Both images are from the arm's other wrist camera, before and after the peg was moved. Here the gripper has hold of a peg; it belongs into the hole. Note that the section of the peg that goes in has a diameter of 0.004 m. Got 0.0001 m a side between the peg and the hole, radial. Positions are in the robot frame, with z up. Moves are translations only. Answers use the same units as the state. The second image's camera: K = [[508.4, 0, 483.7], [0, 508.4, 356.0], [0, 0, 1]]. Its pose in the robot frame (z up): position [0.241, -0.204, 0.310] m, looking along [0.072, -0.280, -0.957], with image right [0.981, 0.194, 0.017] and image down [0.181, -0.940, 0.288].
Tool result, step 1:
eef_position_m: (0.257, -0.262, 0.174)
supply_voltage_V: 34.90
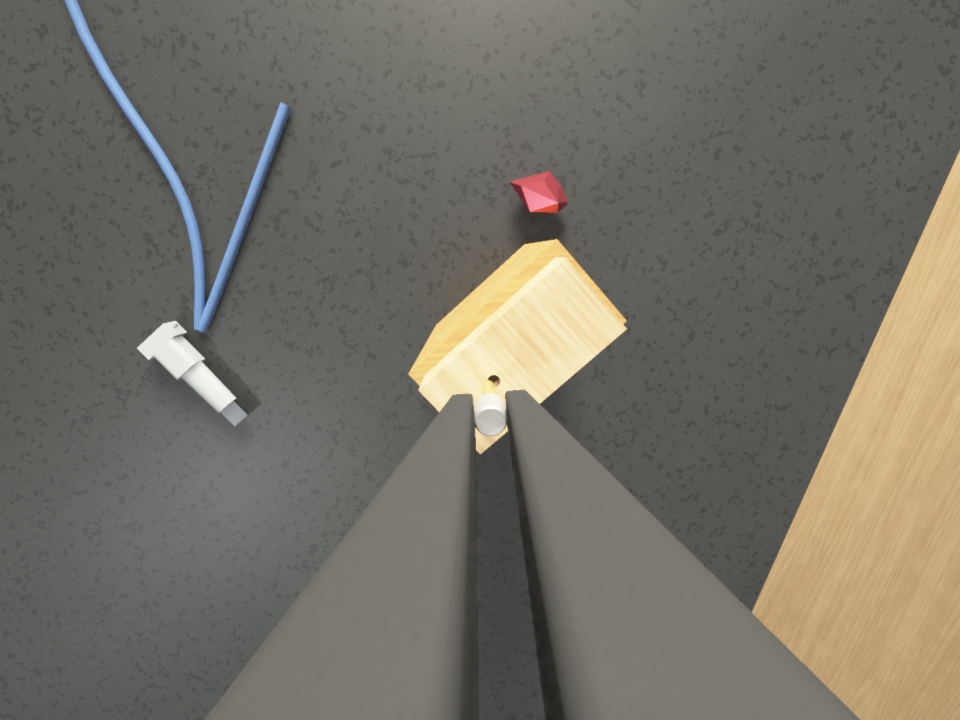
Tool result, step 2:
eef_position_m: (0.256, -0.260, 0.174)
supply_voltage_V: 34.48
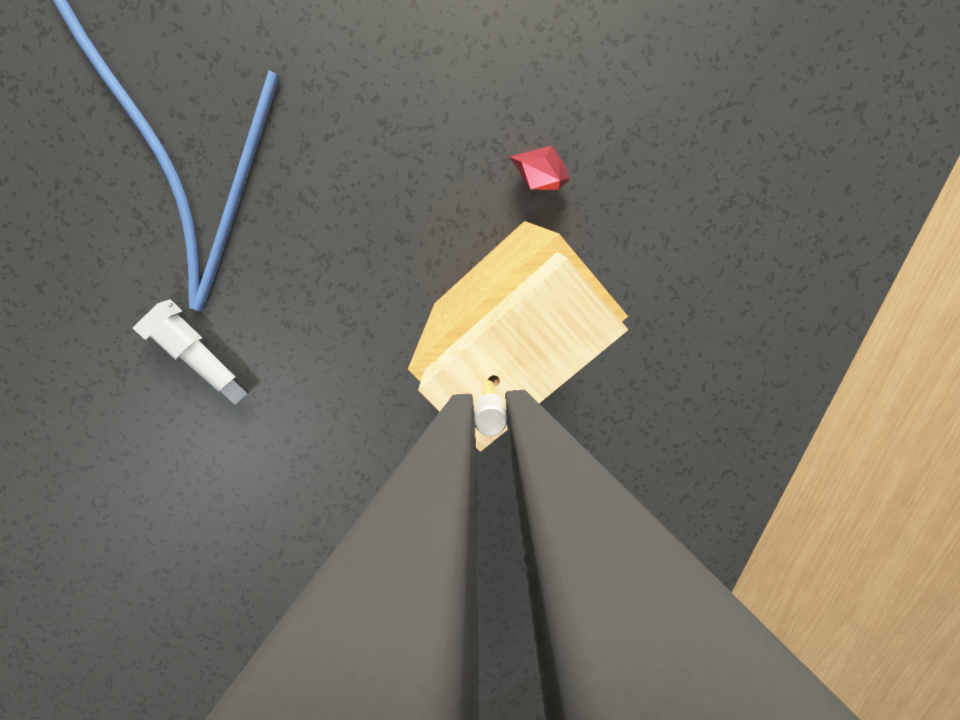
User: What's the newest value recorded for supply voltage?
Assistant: 34.48 V
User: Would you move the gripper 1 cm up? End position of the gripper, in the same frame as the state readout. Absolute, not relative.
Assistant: (0.256, -0.260, 0.184)
